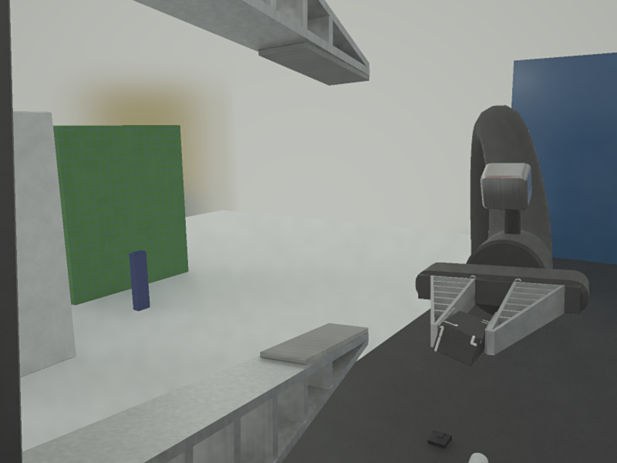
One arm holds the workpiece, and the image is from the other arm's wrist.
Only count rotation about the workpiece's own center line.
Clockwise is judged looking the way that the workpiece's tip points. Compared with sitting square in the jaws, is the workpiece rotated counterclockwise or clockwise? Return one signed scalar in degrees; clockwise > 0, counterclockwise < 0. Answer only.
-16
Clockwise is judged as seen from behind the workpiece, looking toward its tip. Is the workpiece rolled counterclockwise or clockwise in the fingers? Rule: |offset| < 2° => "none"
Counterclockwise
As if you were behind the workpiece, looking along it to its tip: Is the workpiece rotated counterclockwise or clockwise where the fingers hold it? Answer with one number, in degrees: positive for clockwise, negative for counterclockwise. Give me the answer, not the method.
-16
